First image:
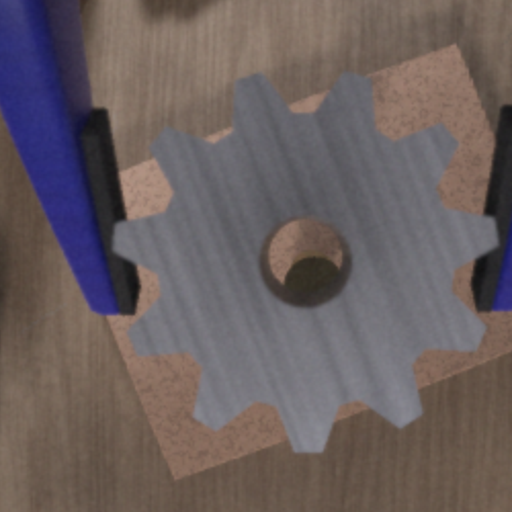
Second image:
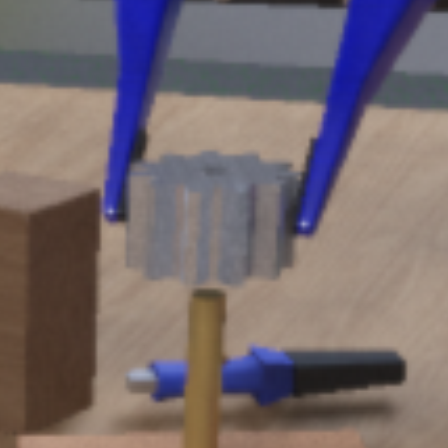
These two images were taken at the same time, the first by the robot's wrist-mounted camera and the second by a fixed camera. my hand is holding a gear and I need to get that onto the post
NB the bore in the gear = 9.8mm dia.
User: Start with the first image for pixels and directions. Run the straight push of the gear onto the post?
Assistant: No. Move the gear 1.3 mm right and 4.7 mm down in the image. Then push it straight on.
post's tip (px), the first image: (314, 287)
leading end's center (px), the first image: (305, 255)
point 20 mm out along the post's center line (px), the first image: (316, 299)
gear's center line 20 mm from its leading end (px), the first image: (305, 260)
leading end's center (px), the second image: (209, 263)
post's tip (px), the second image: (208, 293)
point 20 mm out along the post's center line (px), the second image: (212, 213)
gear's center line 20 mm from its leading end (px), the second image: (213, 183)
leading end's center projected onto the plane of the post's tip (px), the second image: (207, 288)
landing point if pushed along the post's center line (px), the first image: (305, 254)
